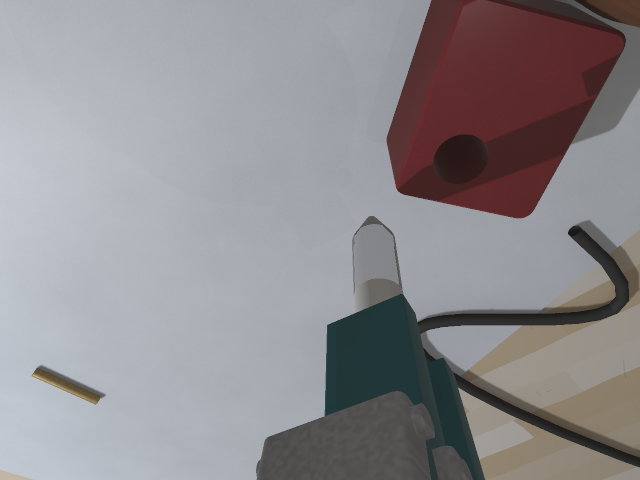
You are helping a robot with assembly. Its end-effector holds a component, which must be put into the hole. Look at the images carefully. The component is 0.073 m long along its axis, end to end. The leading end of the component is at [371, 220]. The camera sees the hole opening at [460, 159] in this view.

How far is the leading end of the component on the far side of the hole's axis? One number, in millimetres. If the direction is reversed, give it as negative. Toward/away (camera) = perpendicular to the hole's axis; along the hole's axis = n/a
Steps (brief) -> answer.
Leading end at [371, 220], hole at [460, 159]
Gap along the axis ≈ 7.1 mm
Pushed straight in, it lands at [370, 208]
Its miss has a component of 22.2 px away from the camera
Scale that way ≈ 2.69 px/mm
Offset = 22.2 / 2.69 = 8.3 mm
So: 8.3

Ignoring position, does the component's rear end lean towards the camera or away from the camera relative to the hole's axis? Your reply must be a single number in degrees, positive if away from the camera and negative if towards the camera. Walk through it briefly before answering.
Leading end at [371, 220]
30 mm back along its center line: [377, 281]
If it were straight, that would be at [378, 280]
The difference has a component of 1.0 px away from the camera
At about 2.85 px/mm, that's 1.0 / 2.85 = 0.4 mm
Its rear end leans asin(0.4 / 30) = 1° that way, so its leading end points towards the camera
So: 1

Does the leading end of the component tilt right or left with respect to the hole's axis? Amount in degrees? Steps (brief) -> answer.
Leading end at [371, 220]
30 mm back along its center line: [377, 281]
If it were straight, that would be at [378, 280]
The difference has a component of 1.8 px left
At about 3.66 px/mm, that's 1.8 / 3.66 = 0.5 mm
Its rear end leans asin(0.5 / 30) = 1° that way, so its leading end points right
So: Right, 1°

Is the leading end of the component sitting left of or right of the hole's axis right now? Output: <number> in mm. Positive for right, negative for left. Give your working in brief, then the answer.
Leading end at [371, 220], hole at [460, 159]
Gap along the axis ≈ 7.1 mm
Pushed straight in, it lands at [370, 208]
Its miss has a component of 99.9 px left
Scale that way ≈ 3.18 px/mm
Offset = 99.9 / 3.18 = 31.4 mm
So: -31.4

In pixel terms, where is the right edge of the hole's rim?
[488, 152]

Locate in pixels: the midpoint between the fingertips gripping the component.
[393, 351]

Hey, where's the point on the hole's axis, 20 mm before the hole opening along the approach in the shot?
[475, 192]

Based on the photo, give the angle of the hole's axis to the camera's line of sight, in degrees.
30°

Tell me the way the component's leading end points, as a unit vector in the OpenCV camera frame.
[0.03, -0.59, 0.80]
